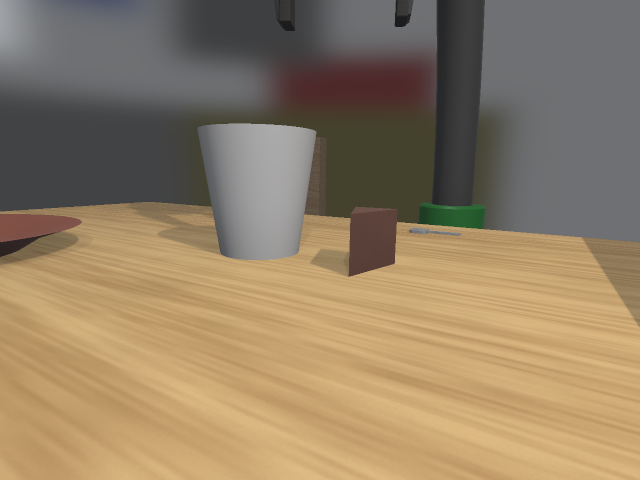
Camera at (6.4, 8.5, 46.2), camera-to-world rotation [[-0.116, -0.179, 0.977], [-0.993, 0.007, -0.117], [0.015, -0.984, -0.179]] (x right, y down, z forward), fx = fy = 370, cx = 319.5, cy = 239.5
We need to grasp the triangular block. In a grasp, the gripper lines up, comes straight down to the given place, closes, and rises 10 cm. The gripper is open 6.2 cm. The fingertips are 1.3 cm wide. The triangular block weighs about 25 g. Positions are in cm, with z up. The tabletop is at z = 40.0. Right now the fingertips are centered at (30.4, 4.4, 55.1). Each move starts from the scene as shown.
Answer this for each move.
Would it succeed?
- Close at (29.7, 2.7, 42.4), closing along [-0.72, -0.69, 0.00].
Yes.
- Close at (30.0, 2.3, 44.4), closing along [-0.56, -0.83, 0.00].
No.
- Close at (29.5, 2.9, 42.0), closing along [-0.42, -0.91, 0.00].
Yes.
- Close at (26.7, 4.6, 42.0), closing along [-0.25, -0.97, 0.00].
No.
